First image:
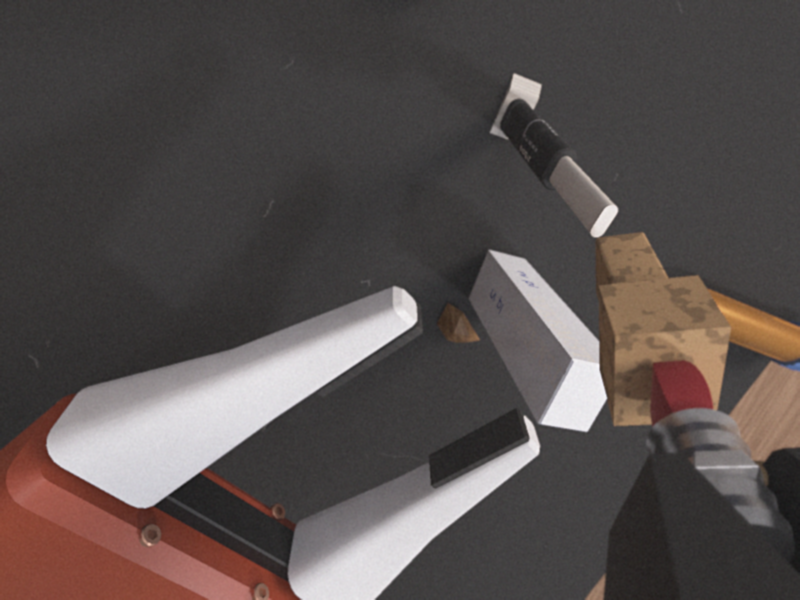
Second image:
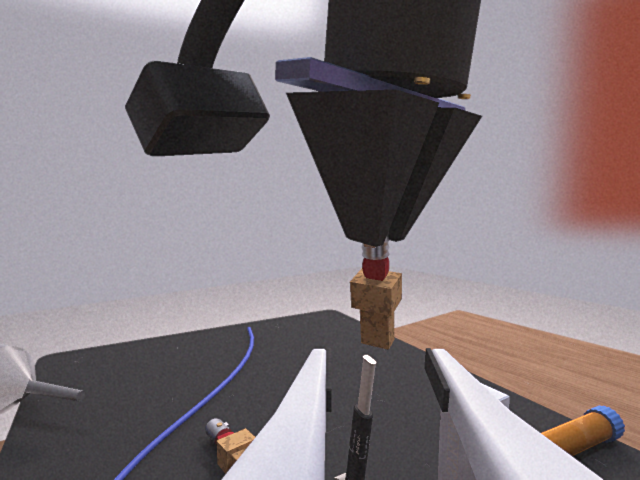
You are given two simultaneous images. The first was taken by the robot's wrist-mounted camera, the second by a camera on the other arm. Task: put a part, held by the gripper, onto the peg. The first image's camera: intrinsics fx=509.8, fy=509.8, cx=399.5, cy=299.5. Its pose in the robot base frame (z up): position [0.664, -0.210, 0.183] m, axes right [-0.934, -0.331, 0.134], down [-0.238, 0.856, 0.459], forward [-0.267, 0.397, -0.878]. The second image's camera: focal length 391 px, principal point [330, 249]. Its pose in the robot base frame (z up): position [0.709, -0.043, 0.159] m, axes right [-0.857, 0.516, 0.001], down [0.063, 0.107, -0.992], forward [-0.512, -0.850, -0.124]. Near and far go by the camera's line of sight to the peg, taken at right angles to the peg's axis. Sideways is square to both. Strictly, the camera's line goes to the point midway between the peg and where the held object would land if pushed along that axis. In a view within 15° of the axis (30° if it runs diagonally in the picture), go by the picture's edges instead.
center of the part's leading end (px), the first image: [618, 264]
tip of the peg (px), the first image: [603, 221]
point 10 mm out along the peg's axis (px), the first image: [622, 243]
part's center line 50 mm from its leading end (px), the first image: [699, 456]
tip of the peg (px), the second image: [369, 359]
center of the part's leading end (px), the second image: [377, 341]
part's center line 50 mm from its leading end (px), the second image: [375, 248]
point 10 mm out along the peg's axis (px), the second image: [371, 341]
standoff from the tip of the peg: 12 mm
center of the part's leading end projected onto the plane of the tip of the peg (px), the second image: [375, 363]
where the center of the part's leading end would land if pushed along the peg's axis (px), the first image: [596, 236]

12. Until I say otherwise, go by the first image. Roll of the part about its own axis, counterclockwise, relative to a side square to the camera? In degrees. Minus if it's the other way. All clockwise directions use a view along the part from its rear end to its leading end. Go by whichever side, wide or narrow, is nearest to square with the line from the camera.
-18

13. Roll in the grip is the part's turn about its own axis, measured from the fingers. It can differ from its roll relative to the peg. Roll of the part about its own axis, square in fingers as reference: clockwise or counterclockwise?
counterclockwise

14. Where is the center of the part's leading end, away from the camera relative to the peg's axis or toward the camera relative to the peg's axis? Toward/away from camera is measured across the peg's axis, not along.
away

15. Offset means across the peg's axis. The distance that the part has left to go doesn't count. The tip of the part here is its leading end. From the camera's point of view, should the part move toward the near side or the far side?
Toward the near side.

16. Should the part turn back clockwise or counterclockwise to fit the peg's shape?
clockwise

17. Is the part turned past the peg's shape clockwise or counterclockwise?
counterclockwise

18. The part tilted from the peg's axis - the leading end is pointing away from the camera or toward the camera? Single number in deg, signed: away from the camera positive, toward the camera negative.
10

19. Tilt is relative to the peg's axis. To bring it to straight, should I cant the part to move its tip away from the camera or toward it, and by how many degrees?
Tip toward the camera, 10°

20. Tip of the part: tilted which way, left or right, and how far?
8° to the right

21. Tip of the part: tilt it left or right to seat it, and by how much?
Left by 8°

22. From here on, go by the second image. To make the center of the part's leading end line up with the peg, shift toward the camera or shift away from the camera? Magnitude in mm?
away, 3 mm

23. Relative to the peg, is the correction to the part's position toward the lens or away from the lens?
Away from the lens
